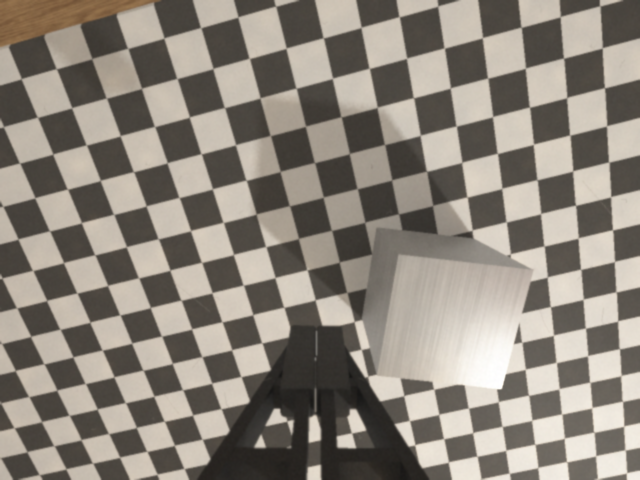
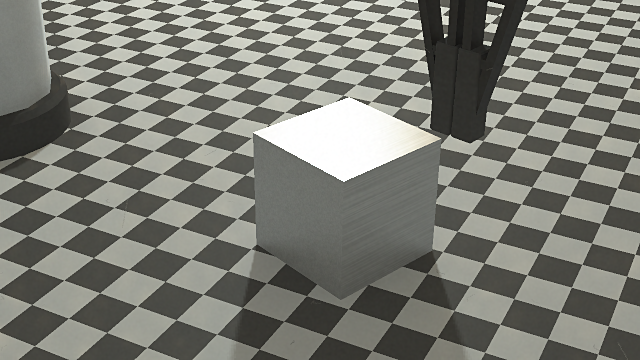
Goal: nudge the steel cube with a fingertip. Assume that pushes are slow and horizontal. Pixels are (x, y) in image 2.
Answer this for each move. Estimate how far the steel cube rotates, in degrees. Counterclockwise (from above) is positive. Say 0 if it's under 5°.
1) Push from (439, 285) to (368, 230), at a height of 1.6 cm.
0
